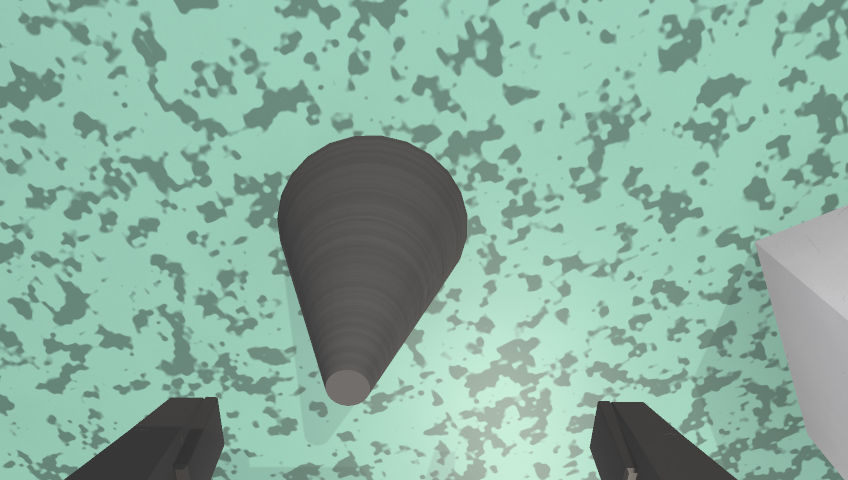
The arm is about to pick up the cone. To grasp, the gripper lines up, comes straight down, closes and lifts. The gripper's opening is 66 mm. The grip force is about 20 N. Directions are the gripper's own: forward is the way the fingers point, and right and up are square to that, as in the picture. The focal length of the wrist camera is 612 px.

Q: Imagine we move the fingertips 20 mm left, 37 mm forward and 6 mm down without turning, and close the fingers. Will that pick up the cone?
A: Yes

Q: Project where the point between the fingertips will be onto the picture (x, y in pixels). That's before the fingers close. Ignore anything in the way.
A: (325, 332)

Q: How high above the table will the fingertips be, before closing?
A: 58 mm

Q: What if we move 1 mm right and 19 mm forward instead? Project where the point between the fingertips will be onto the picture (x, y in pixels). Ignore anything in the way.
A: (413, 357)
